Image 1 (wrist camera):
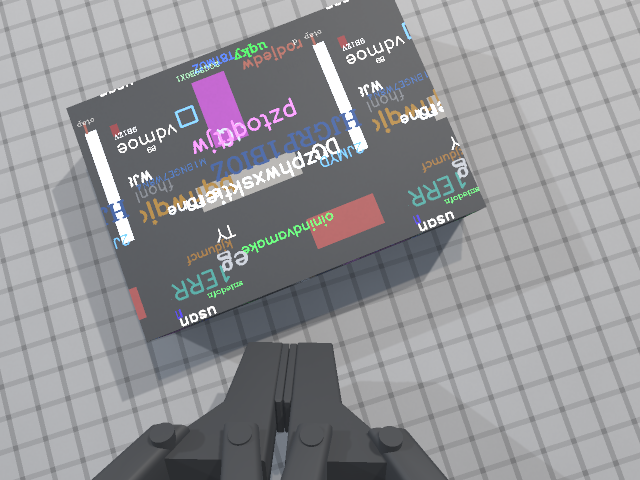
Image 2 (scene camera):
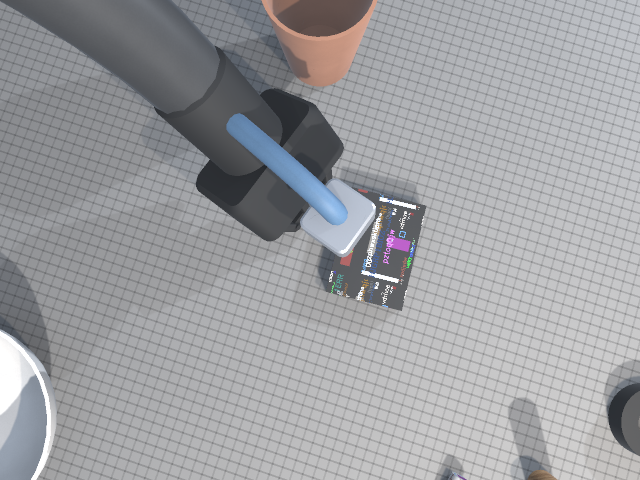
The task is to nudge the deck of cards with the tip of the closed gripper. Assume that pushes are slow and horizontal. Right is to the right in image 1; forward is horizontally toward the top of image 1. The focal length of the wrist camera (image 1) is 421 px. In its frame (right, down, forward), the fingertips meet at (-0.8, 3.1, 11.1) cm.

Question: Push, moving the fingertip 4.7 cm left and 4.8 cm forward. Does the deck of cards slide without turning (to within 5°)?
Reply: No.

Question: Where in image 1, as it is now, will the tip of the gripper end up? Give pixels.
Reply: (120, 180)

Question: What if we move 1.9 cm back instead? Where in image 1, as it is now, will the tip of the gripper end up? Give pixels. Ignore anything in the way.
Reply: (290, 432)

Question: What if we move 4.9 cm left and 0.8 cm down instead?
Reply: (121, 352)

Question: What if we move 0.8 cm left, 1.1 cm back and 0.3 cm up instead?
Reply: (259, 405)

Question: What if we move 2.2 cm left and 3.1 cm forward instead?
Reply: (208, 242)
